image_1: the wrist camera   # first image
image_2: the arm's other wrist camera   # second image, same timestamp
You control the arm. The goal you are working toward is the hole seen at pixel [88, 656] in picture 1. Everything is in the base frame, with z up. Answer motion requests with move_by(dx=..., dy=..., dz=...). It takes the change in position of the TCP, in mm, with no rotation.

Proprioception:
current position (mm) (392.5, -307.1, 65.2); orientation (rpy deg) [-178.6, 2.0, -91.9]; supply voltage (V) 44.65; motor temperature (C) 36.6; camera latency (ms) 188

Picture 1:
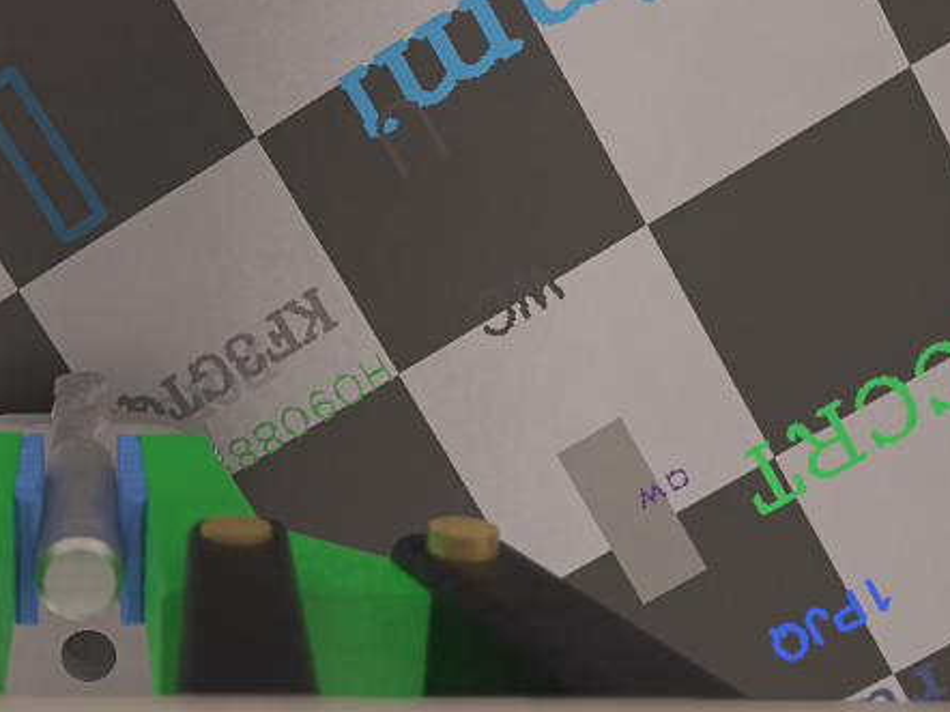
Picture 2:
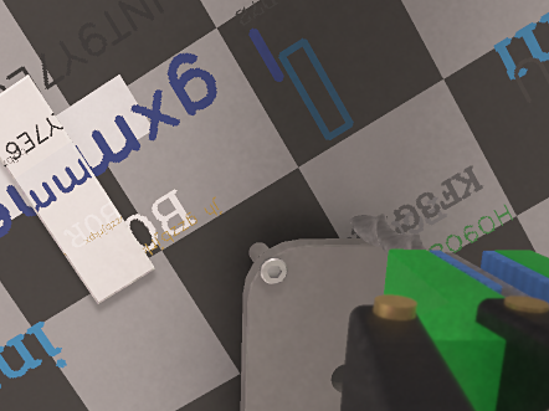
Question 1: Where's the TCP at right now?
(392.5, -307.1, 65.2)
